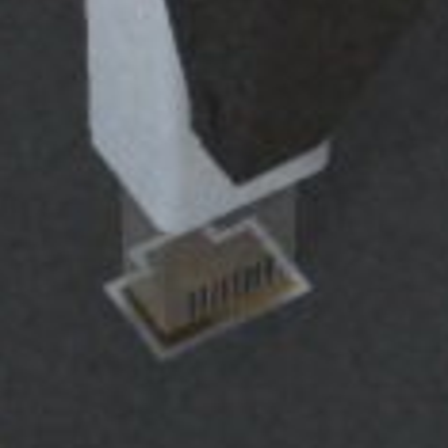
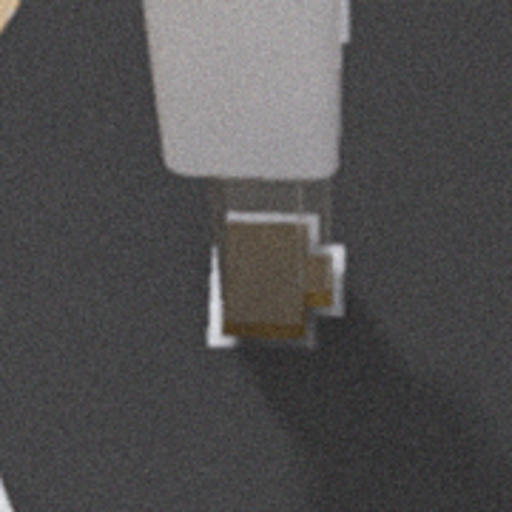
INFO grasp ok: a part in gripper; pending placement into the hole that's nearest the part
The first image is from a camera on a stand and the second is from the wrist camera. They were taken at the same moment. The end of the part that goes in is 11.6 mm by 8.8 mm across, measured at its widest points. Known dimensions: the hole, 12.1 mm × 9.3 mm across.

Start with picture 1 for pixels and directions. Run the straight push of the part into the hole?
Yes. It's lined up and straight, so slide it straight in.
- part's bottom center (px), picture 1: (208, 278)
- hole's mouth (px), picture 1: (207, 287)
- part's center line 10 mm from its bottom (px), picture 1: (208, 195)
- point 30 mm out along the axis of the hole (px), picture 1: (208, 29)
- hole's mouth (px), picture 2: (264, 279)
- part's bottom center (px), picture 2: (264, 268)
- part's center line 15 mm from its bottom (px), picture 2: (254, 104)
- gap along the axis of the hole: 1.2 mm
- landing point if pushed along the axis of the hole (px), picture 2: (264, 279)
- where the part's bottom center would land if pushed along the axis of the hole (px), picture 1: (208, 287)
